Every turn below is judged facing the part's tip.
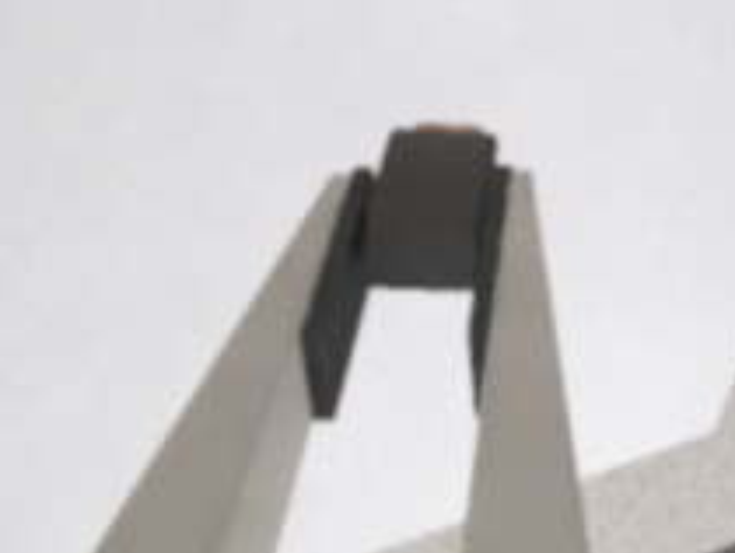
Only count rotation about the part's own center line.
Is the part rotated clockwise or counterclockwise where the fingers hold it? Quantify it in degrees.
5° counterclockwise
